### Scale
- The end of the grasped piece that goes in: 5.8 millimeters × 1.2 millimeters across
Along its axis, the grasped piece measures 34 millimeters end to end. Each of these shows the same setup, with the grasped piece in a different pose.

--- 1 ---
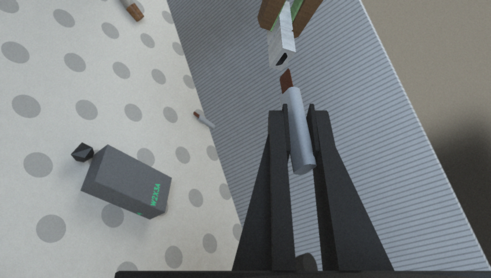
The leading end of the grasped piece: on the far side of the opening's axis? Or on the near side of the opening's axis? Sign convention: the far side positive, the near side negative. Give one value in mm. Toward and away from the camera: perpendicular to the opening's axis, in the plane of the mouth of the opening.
1.5
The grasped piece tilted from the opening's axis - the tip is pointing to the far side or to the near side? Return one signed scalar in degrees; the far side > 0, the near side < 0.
-3.8
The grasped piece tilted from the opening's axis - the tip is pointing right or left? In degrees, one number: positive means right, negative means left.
-4.4
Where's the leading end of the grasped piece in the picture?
(285, 73)

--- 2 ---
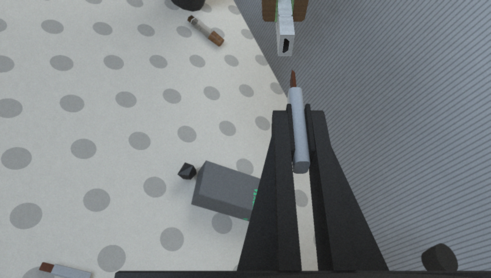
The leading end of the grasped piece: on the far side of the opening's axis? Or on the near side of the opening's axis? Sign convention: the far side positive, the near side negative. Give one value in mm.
3.0
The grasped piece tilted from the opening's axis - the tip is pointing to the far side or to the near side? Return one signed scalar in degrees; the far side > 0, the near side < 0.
0.0
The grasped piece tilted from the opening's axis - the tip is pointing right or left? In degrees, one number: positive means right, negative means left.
0.0
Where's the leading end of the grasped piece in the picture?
(292, 75)

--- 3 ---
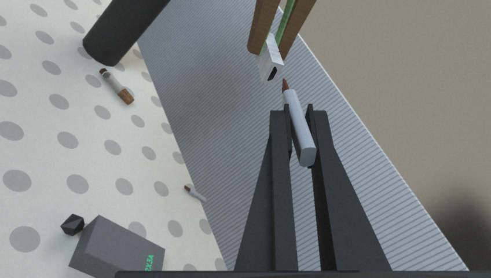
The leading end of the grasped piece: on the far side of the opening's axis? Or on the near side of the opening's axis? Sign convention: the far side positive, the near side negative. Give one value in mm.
-2.8
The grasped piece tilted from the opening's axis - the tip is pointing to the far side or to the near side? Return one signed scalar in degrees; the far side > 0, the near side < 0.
0.0
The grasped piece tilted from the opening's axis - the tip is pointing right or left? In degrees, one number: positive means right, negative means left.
0.0
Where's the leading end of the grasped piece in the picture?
(283, 83)

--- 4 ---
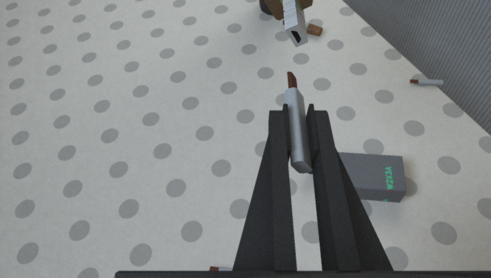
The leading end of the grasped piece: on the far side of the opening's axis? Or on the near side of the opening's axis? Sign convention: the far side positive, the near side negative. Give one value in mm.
0.0
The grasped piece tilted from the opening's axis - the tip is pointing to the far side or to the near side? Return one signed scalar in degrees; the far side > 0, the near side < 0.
1.1
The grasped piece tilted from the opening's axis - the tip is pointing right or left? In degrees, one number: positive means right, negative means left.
-0.3
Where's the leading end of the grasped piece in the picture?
(292, 75)

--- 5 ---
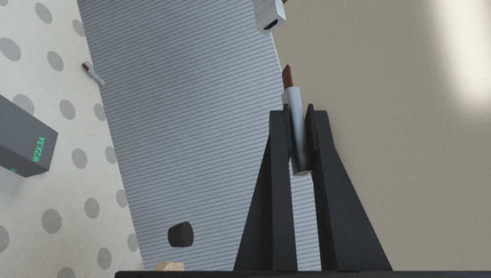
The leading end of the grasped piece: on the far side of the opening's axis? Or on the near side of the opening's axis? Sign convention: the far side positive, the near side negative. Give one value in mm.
-1.4
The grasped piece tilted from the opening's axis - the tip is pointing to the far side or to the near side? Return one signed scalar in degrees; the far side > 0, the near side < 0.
-8.7
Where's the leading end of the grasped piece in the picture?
(286, 67)
